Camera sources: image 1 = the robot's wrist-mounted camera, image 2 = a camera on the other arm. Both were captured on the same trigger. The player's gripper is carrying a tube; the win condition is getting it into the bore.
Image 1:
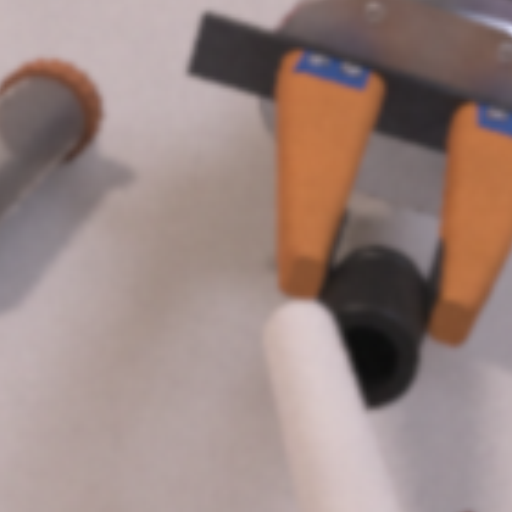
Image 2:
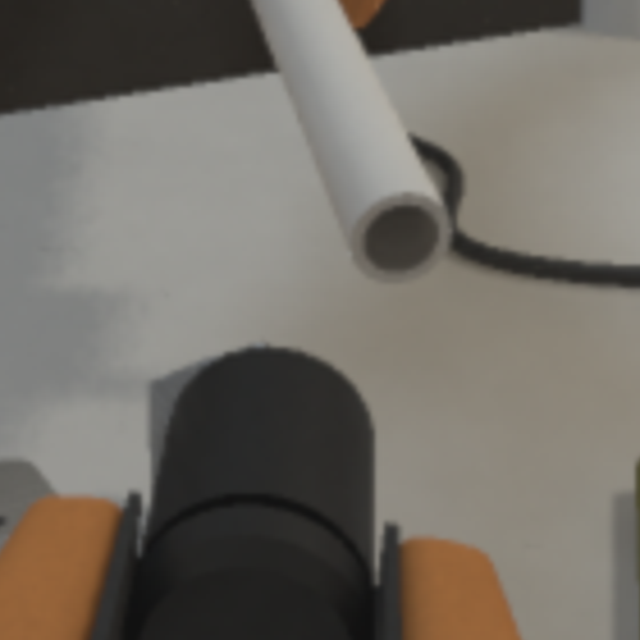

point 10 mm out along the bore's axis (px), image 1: (355, 394)
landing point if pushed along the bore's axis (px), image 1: (318, 280)
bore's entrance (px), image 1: (362, 359)
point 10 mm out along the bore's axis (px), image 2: (279, 368)
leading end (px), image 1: (299, 335)
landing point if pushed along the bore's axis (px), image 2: (404, 341)
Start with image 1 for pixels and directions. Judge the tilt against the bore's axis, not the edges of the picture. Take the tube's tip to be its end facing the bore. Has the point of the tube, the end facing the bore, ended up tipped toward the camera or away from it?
Away from it
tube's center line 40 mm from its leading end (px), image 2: (310, 38)
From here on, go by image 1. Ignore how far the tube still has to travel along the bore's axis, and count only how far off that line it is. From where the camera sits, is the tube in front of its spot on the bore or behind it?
in front
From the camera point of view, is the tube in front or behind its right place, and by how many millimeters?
In front, 10.0 mm
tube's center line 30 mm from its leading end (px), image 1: (334, 457)
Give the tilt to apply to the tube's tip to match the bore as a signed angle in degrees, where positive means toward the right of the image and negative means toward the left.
+14.9°
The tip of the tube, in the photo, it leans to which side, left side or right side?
left
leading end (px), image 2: (401, 238)
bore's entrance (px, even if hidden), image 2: (271, 437)
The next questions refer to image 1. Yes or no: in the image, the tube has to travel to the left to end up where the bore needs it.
No
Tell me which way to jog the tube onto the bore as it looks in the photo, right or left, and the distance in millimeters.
Right, 9.2 millimeters
